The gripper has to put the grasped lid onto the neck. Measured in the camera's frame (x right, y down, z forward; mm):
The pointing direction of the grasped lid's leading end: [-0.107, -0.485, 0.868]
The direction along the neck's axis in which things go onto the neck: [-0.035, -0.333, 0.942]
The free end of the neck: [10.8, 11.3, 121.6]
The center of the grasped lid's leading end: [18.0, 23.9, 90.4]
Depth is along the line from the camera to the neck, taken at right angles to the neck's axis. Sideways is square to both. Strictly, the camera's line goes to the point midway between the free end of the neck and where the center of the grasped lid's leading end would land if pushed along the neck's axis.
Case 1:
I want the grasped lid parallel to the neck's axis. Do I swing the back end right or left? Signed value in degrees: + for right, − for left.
-0.9

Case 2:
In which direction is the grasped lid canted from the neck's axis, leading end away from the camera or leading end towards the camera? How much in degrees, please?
towards, 10.5°

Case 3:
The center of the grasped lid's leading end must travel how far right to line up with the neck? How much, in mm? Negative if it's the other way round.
-5.2

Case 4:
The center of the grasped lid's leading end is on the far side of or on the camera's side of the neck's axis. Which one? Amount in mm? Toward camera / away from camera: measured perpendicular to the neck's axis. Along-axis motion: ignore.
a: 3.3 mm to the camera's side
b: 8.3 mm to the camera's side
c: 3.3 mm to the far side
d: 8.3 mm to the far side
c
